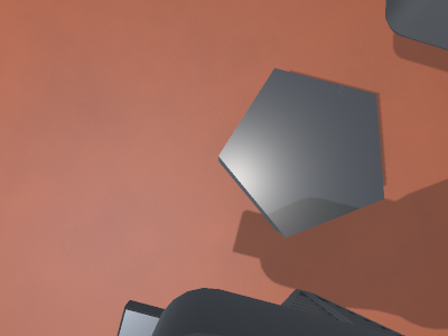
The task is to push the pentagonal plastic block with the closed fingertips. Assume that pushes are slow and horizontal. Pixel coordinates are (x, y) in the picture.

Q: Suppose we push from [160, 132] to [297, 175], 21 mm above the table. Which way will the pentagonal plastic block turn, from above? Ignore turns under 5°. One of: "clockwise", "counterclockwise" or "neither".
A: counterclockwise
